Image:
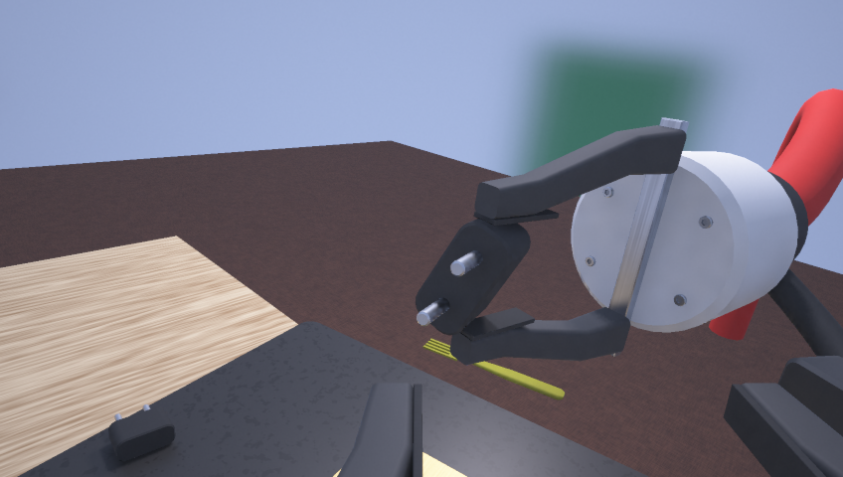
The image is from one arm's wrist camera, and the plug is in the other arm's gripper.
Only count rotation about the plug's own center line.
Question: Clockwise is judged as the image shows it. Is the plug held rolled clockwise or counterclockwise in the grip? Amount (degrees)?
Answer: clockwise, 23°

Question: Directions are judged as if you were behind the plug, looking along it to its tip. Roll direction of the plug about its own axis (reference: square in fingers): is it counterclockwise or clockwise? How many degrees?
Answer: counterclockwise, 23°

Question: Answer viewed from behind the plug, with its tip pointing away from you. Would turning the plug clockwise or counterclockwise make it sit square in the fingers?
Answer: clockwise

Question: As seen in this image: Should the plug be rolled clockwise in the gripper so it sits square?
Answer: no
